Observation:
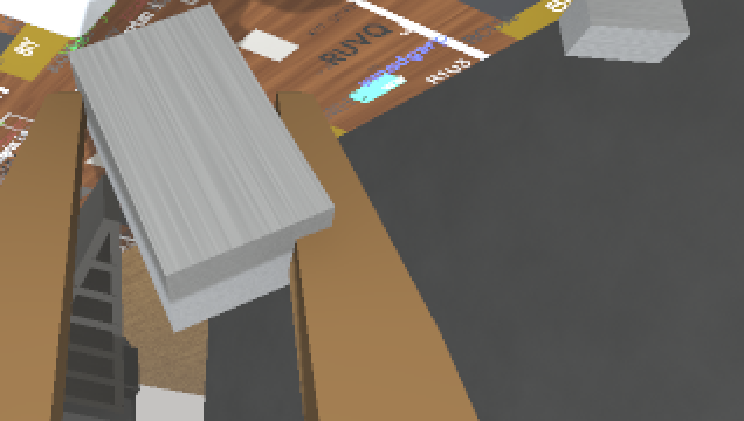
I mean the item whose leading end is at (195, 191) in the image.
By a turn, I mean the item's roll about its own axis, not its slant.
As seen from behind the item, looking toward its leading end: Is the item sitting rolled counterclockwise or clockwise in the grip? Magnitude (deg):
Counterclockwise, 22°
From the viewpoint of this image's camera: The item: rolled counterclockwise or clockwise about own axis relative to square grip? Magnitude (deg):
Counterclockwise, 22°
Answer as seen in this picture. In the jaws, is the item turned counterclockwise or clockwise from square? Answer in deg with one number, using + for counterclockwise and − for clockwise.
+22
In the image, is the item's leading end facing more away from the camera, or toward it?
Away
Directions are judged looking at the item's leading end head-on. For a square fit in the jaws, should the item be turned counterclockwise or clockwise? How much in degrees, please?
Counterclockwise, 22°
